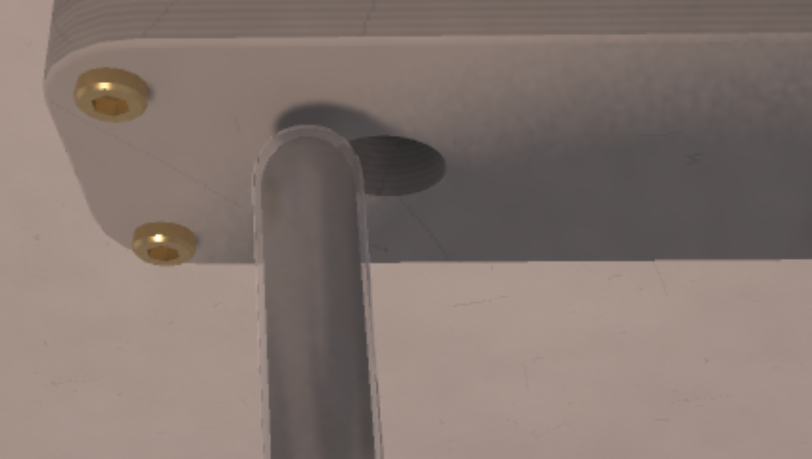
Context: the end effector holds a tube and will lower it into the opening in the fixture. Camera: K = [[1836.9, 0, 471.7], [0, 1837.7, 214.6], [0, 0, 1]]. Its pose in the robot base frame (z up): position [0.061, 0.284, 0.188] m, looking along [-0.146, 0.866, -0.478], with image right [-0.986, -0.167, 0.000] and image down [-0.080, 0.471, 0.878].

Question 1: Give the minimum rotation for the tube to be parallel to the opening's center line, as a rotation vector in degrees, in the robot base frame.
[-6, 5, 0]
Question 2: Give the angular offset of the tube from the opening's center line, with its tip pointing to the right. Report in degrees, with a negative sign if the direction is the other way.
-5
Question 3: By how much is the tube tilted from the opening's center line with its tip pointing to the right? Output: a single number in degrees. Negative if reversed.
-5
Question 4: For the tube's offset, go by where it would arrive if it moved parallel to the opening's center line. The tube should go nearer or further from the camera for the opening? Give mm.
Further, 6.4 mm.
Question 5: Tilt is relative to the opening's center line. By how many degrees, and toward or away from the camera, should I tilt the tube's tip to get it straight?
6 degrees, toward the camera.
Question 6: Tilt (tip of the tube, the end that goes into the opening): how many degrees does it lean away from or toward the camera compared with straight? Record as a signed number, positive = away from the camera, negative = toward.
6°
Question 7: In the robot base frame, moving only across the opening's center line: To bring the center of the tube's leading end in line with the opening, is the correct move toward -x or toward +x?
-x
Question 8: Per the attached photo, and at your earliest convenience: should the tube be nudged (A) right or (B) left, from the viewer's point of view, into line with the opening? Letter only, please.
A
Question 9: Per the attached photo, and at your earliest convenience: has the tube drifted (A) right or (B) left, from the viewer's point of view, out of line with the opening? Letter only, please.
B
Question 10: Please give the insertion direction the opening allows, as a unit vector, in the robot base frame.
[0.00, 0.00, -1.00]
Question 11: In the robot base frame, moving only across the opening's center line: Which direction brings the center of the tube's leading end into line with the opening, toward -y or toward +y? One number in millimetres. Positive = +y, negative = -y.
5.9
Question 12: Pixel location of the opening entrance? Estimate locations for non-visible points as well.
[386, 166]
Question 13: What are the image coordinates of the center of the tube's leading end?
[305, 136]
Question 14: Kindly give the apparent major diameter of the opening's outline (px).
120
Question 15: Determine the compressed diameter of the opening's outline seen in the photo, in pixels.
60
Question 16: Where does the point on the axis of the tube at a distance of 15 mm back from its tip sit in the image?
[314, 309]
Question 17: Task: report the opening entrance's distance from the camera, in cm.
14.3 cm
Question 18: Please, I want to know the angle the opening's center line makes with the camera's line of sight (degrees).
60
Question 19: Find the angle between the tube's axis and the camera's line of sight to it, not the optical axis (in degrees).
54
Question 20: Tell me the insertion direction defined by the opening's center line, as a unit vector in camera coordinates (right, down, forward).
[0.00, -0.88, 0.48]
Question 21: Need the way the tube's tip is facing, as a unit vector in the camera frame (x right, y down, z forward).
[-0.10, -0.83, 0.55]
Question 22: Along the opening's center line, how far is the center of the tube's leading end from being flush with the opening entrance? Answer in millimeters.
1.4 mm
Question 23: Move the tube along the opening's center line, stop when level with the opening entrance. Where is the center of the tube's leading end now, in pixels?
[306, 120]
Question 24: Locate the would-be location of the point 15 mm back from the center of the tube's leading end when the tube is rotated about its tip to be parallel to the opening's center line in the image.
[296, 319]
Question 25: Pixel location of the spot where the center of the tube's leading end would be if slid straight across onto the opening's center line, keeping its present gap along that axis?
[385, 182]
